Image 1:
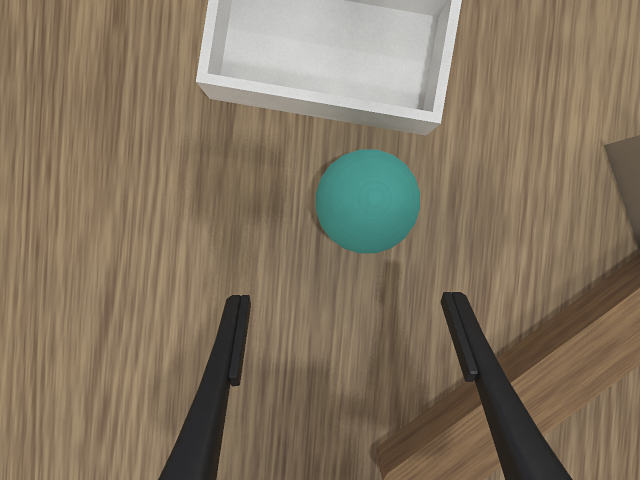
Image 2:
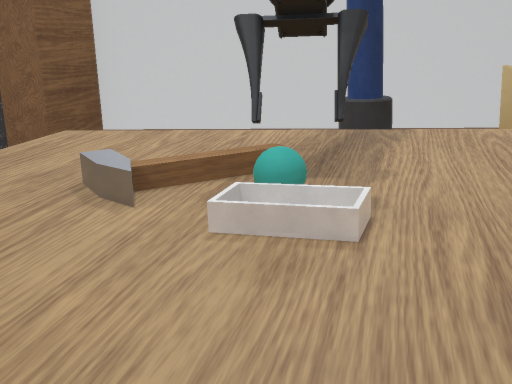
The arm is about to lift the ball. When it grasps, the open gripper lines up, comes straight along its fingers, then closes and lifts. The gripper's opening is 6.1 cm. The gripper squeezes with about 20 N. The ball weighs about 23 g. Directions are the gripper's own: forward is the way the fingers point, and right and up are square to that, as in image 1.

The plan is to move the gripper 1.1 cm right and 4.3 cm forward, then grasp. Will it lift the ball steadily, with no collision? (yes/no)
yes

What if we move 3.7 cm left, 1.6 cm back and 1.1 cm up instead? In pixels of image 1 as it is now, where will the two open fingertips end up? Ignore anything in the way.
(102, 320) and (328, 316)

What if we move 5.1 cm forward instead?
(264, 203) and (411, 201)

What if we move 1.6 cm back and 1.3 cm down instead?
(249, 366) and (445, 363)

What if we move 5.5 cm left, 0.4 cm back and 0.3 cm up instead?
(67, 304) and (267, 301)
